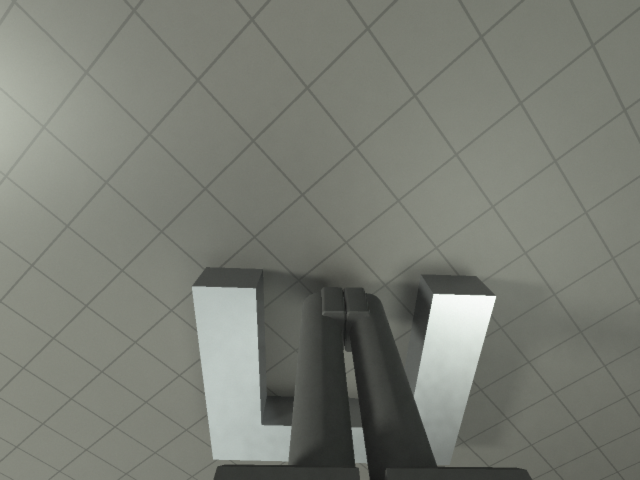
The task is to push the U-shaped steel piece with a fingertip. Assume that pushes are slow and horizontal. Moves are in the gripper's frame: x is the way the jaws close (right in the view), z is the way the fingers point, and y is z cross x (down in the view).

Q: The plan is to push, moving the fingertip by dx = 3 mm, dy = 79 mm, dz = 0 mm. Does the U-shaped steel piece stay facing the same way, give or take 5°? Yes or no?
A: Yes

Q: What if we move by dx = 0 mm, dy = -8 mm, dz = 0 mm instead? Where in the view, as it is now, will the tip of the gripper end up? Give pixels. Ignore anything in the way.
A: [343, 288]

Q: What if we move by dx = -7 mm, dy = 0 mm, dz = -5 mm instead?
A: [324, 312]

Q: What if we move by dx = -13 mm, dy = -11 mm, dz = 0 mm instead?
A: [308, 280]
